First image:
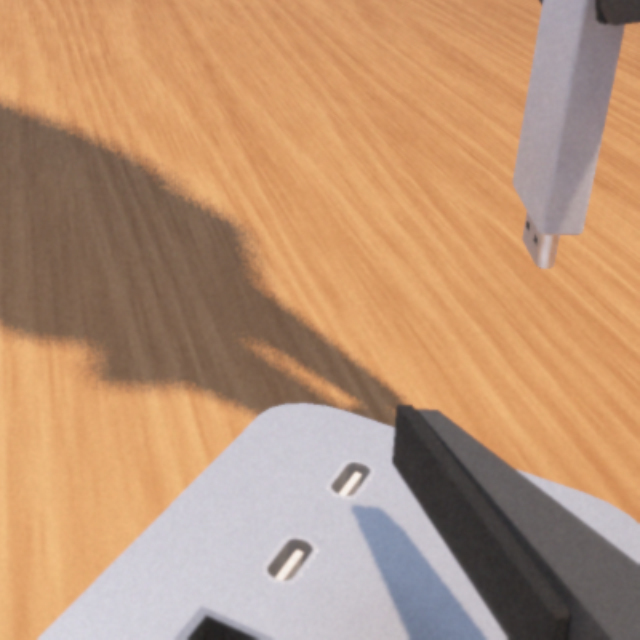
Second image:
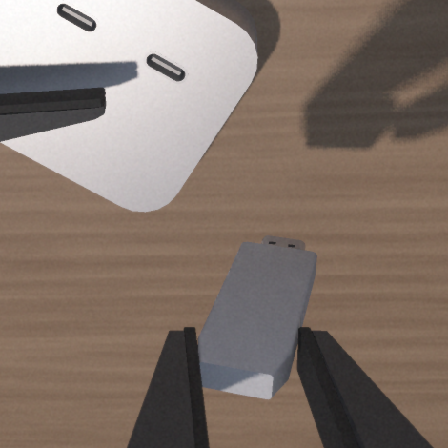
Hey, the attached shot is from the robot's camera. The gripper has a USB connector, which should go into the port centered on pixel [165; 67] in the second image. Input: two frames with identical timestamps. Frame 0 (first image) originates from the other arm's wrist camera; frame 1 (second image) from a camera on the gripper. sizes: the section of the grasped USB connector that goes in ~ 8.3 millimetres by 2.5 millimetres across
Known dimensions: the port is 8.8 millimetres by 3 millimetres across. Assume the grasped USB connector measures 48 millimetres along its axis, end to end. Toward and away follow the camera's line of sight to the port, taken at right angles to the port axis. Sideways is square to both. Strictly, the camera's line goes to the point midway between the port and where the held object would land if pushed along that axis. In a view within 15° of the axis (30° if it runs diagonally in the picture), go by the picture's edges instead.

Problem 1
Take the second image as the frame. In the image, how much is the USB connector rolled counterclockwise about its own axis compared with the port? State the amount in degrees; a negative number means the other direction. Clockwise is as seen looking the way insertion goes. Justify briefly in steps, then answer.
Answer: Across its tip, its midline runs from (262, 240) to (305, 246)
Matched to the port, that would run from (266, 231) to (302, 255)
So it's rolled about 29° counterclockwise
Answer: 29
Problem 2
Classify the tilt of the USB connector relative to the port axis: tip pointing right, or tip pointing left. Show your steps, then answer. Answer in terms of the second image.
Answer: Tip at (284, 243)
30 mm back along its center line: (256, 320)
If it were straight, that would be at (290, 340)
The difference has a component of 35.6 px left
At about 6.26 px/mm, that's 35.6 / 6.26 = 5.7 mm
Its back end leans asin(5.7 / 30) = 11° that way, so its tip points right
Answer: right
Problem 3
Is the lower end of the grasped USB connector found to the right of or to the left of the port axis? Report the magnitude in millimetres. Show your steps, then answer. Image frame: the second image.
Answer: Tip at (284, 243), port at (165, 67)
Gap along the axis ≈ 23.1 mm
Pushed straight in, it lands at (280, 186)
Its miss has a component of 121.0 px right
Scale that way ≈ 4.78 px/mm
Offset = 121.0 / 4.78 = 25.3 mm
Answer: right, 25.3 mm
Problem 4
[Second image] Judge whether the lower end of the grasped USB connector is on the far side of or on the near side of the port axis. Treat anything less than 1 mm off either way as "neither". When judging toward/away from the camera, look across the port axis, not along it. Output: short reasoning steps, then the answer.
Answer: The second image: tip at (284, 243), port at (165, 67)
The first image: tip at (537, 253), port at (350, 479)
Let g be the gap along the axis, d the offset away from the second image's camera, and s the offset to the right in the second image
s ≈ 25.3 mm
In the second image it looks 27.3 mm out along the axis: 0.35 g + 0.92 d - 0.18 s = 27.3
In the first image it looks 35.6 mm out along the axis: 0.86 g + 0.13 d + 0.49 s = 35.6
Solving: g = 23.1 mm, d = 25.8 mm
Answer: far side
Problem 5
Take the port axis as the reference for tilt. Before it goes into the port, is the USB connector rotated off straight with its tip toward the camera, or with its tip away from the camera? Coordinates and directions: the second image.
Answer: It's rotated with its tip away from the camera.
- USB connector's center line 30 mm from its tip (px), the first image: (575, 52)
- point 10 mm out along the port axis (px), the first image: (363, 408)
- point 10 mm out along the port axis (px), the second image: (161, 85)
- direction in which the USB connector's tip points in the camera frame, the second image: [0.28, -0.32, 0.90]
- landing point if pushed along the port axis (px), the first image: (504, 402)
